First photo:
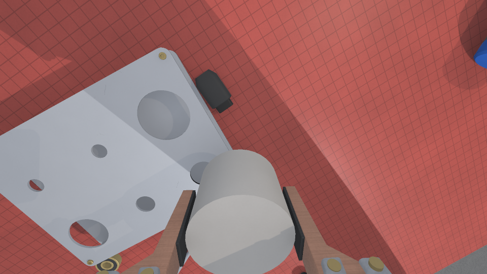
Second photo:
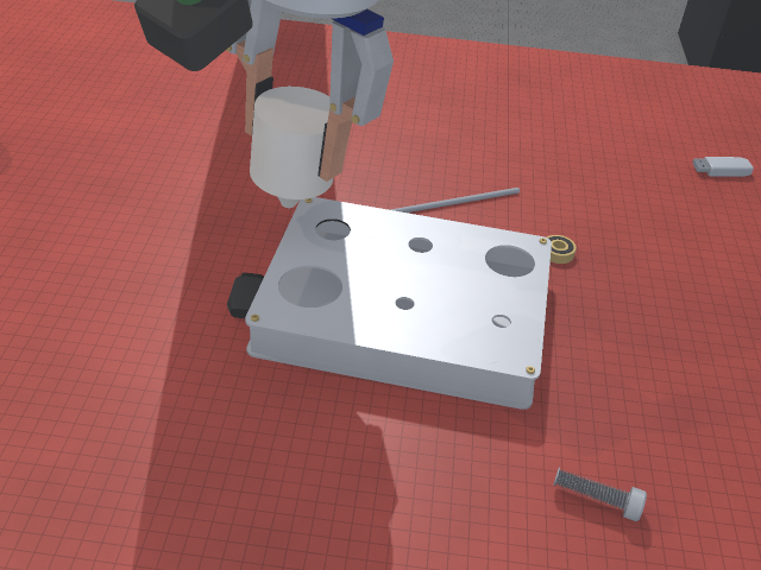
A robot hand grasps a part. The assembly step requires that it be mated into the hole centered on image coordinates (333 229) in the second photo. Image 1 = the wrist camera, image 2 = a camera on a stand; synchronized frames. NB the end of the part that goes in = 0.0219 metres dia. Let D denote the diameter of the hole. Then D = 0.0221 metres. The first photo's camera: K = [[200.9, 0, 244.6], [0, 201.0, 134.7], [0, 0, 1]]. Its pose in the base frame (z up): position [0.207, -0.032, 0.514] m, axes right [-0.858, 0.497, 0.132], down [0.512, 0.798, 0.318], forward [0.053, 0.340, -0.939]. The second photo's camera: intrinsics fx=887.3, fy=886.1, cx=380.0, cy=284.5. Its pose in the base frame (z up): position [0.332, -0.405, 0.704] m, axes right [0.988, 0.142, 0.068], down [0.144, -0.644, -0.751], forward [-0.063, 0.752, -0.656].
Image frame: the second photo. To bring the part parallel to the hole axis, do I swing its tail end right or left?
left
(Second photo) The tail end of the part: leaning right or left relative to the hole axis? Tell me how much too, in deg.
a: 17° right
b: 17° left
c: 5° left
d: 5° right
d
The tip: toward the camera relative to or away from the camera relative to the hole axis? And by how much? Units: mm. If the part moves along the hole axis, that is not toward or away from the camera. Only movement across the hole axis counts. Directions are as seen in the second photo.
away, 11 mm
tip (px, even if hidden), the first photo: (238, 166)
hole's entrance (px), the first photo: (203, 173)
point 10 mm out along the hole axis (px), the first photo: (202, 179)
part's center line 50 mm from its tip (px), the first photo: (240, 211)
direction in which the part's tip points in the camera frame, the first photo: [-0.04, -0.35, 0.93]
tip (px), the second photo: (288, 203)
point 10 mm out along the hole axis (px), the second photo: (333, 216)
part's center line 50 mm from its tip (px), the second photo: (295, 137)
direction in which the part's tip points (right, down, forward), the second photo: [-0.16, 0.72, 0.67]
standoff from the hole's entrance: 11 mm
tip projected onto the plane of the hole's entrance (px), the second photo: (288, 217)
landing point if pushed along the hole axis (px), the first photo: (237, 160)
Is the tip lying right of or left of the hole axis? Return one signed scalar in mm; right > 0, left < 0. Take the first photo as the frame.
29
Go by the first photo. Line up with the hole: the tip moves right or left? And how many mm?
left, 29 mm
